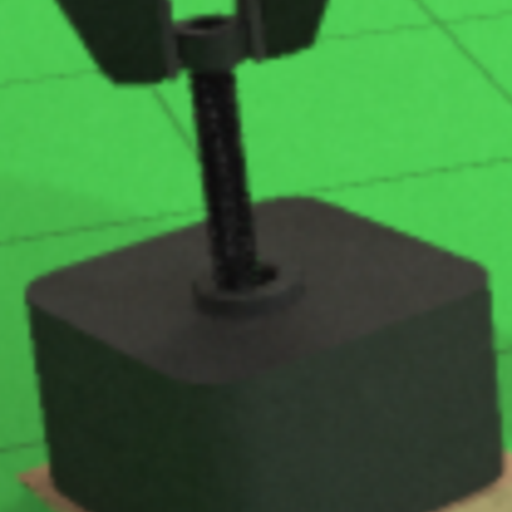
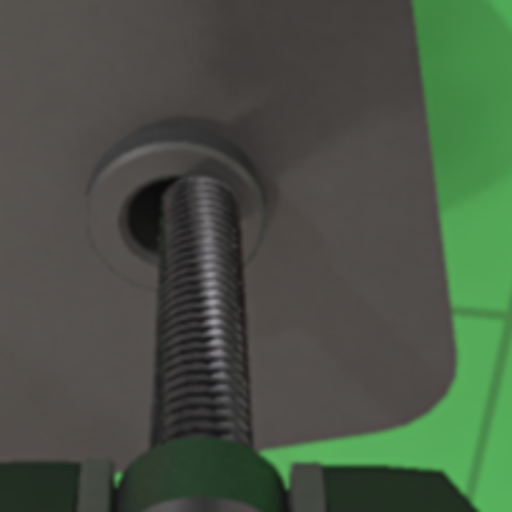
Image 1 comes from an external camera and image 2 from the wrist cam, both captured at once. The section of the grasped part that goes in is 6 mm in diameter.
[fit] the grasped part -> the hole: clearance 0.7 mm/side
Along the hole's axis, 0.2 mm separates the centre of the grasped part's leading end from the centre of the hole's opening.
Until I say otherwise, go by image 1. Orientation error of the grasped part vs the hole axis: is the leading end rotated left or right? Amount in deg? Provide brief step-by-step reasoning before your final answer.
Leading end at [237, 281]
30 mm back along its center line: [209, 53]
If it were straight, that would be at [210, 52]
The difference has a component of 1.5 px left
At about 8.38 px/mm, that's 1.5 / 8.38 = 0.2 mm
Its back end leans asin(0.2 / 30) = 0° that way
So: 0 deg

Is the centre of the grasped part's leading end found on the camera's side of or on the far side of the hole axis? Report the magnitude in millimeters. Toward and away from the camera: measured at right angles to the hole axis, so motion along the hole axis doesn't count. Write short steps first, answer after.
Image 1: leading end at [237, 281], hole at [247, 275]
Image 2: leading end at [201, 206], hole at [175, 223]
Let g be the gap along the axis, d the offset away from image 1's camera, and s the offset to the right in image 1
s ≈ -1.3 mm
In image 1 it looks -0.7 mm out along the axis: 0.93 g + 0.37 d = -0.7
In image 2 it looks -1.3 mm out along the axis: 0.56 g + 0.8 d - 0.22 s = -1.3
Solving: g = 0.0 mm, d = -2.0 mm
So: 2.0 mm to the camera's side

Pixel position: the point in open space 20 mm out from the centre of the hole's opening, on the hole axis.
[229, 125]

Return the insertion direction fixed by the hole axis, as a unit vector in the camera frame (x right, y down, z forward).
[0.06, 0.95, 0.30]

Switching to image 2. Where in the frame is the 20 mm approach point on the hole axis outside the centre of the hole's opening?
[167, 405]

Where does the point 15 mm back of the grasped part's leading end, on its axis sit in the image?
[201, 334]

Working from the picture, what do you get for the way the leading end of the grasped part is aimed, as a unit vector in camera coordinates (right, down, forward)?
[0.00, -0.55, 0.83]

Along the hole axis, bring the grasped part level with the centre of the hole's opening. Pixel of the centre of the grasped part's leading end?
[201, 205]

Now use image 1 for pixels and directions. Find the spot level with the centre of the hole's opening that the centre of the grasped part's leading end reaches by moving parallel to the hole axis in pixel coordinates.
[237, 283]

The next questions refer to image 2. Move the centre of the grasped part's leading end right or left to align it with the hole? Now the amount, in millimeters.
1.9 mm left

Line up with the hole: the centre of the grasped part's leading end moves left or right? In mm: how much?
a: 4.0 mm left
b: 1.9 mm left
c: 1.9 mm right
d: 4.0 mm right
b
